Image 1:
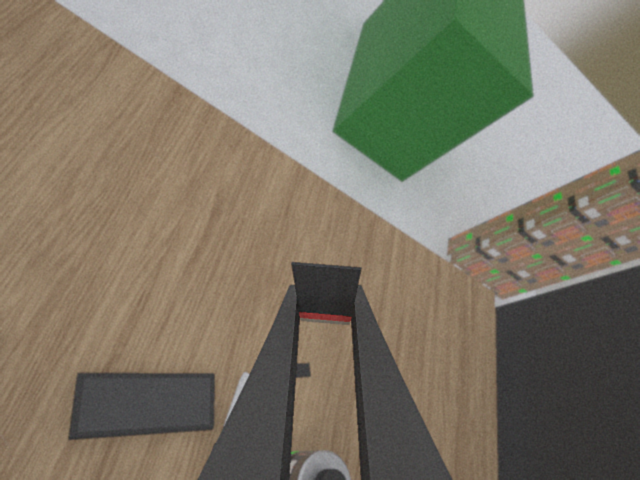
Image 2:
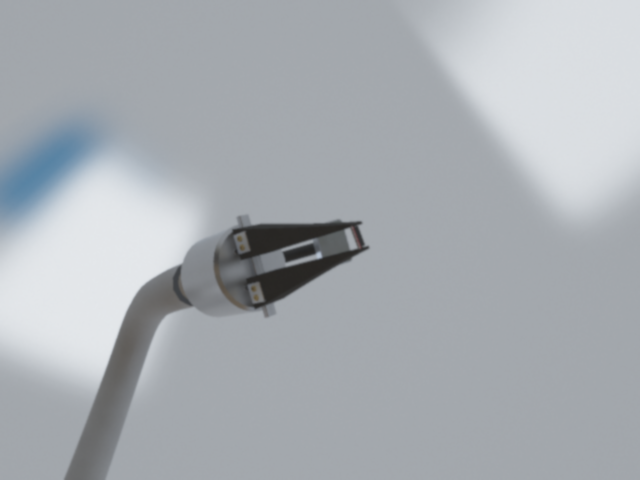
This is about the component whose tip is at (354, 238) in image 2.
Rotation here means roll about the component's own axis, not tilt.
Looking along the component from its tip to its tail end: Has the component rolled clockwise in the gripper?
no
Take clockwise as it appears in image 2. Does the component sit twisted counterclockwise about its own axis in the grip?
yes
